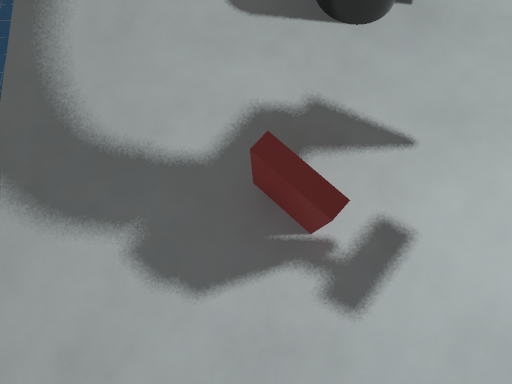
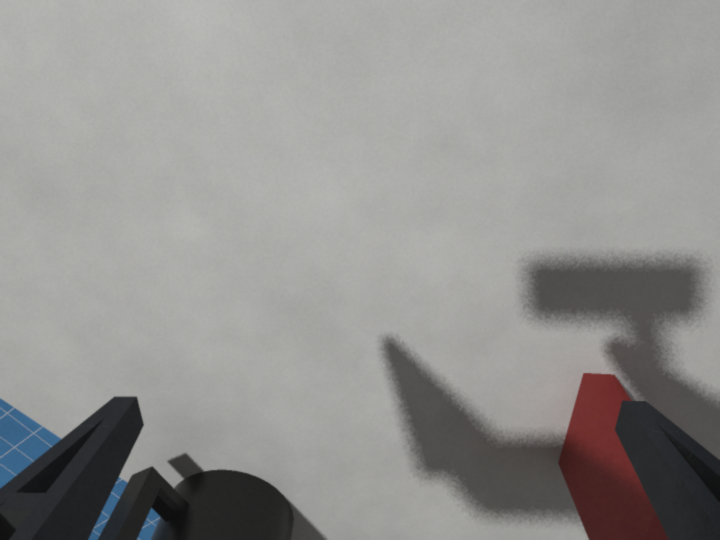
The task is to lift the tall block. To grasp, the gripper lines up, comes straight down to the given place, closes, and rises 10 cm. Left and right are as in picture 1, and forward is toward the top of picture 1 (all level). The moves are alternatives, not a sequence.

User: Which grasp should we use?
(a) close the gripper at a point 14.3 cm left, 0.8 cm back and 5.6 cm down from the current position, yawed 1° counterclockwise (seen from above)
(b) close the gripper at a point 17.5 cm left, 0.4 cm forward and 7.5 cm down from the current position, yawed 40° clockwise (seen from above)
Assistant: (a)

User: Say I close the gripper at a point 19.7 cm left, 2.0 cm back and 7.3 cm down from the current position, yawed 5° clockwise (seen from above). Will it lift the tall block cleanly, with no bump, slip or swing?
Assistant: No.

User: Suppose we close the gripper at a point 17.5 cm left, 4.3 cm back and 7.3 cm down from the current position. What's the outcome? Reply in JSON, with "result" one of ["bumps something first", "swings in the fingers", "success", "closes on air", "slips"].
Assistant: {"result": "bumps something first"}

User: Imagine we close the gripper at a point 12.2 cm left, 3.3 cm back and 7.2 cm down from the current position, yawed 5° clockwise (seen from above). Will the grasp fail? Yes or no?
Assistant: Yes

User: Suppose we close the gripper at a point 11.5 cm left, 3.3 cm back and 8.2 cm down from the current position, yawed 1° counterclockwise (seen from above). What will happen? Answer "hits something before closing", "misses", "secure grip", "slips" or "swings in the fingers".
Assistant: misses

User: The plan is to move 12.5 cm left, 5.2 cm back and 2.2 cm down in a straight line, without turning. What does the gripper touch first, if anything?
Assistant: Nothing
